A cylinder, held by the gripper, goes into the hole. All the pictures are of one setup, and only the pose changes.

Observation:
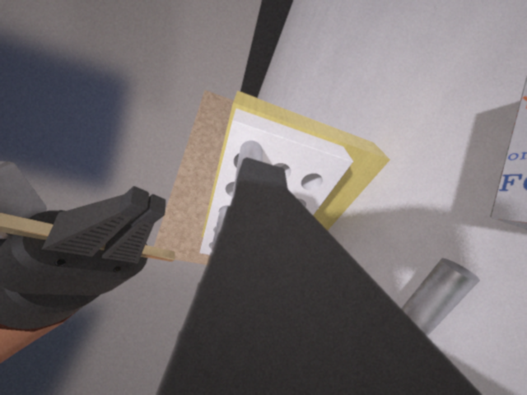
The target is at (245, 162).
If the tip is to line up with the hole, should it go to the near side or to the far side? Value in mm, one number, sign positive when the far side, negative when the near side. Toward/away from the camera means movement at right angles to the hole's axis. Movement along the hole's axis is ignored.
7.4
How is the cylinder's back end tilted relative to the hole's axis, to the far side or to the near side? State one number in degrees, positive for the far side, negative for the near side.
0
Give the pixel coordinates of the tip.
(251, 151)
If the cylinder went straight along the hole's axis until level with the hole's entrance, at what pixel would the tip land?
(251, 150)

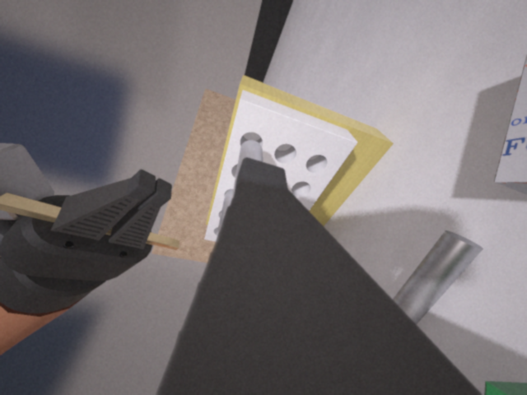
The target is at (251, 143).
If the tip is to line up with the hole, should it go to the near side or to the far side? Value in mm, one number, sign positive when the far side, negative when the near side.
-0.1
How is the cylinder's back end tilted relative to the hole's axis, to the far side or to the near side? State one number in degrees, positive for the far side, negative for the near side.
0
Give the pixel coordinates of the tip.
(251, 150)
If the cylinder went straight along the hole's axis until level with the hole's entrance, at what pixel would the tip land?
(252, 143)

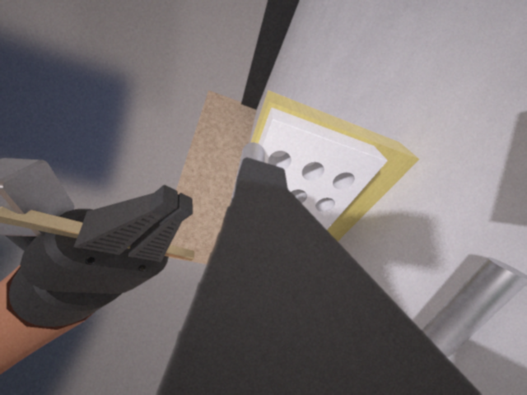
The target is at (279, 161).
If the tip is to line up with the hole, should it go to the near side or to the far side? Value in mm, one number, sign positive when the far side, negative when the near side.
6.0
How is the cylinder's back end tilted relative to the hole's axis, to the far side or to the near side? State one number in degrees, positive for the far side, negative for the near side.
-2
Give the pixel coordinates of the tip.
(253, 153)
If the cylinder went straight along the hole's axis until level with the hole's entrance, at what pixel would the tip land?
(253, 152)
